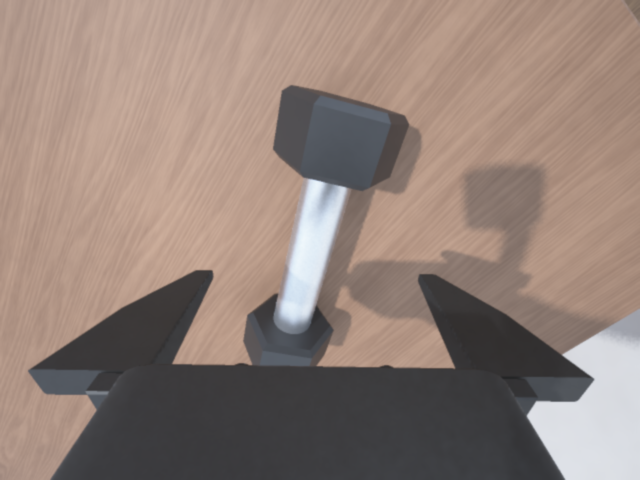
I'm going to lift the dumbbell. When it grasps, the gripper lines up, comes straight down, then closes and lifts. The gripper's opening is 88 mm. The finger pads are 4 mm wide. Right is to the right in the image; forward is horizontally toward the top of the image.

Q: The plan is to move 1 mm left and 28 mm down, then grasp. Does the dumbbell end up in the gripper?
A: No.

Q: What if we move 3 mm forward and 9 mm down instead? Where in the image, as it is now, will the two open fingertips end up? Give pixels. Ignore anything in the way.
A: (218, 256) and (413, 260)

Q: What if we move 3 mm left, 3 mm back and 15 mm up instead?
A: (194, 301) and (420, 305)
